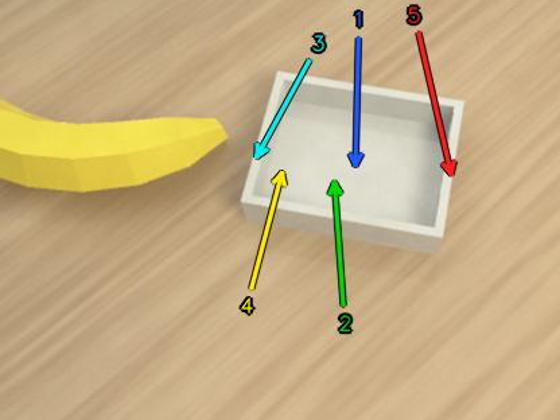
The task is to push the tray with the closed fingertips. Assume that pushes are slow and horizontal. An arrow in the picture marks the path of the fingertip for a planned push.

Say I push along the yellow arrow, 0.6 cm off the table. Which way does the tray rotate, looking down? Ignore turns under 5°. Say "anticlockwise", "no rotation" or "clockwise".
clockwise
